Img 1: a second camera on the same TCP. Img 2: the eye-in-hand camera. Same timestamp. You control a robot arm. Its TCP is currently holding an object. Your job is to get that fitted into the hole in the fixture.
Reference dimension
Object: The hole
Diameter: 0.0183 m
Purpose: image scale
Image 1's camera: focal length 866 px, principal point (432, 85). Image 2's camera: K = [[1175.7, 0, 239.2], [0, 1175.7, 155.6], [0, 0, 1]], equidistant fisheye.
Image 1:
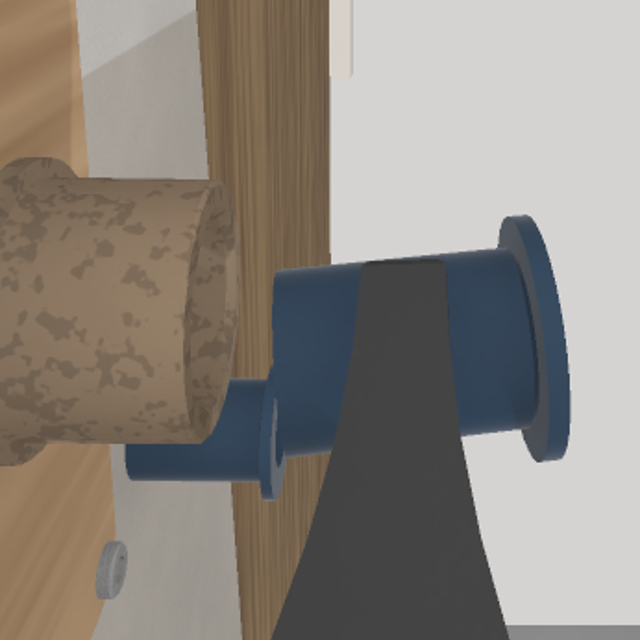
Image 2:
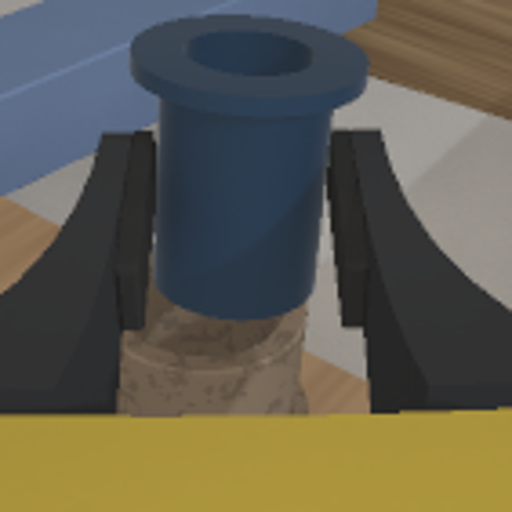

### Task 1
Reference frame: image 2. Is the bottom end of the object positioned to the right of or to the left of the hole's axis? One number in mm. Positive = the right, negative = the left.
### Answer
3.7

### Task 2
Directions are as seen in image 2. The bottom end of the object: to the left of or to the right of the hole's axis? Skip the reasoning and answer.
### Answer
right

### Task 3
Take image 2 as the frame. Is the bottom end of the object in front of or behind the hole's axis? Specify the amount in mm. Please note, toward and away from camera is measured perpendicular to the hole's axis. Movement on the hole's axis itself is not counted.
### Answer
3.9 mm in front

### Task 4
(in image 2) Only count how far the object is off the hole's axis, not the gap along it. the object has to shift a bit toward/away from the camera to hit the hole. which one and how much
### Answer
away, 3.9 mm

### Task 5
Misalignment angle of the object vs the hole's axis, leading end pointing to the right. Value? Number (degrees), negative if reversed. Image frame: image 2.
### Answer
1

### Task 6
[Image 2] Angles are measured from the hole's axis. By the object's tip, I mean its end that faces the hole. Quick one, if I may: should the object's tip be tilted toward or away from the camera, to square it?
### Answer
Away

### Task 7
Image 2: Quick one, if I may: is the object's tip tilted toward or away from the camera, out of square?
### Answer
Toward

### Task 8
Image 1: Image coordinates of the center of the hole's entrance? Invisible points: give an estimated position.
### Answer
(215, 307)

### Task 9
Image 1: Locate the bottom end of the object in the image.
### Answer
(282, 361)

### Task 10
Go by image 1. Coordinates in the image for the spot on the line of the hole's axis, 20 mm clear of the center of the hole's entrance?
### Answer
(415, 309)

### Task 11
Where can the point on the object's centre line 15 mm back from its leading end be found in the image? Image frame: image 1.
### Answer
(430, 344)

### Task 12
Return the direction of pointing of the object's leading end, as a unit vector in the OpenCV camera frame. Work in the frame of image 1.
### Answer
[-0.99, 0.08, -0.10]

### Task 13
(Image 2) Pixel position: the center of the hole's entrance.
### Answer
(199, 299)

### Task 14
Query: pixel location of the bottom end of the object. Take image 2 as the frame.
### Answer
(233, 276)

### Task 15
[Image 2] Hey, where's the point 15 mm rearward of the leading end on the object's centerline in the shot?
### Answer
(242, 153)

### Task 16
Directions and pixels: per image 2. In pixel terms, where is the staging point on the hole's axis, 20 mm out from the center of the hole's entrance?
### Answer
(209, 153)

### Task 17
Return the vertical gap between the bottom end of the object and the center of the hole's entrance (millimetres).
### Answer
6.8

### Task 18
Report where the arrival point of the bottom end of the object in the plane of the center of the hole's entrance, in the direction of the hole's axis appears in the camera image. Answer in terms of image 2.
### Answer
(229, 323)

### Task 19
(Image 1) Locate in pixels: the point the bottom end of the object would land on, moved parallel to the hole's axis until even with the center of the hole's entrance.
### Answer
(214, 360)
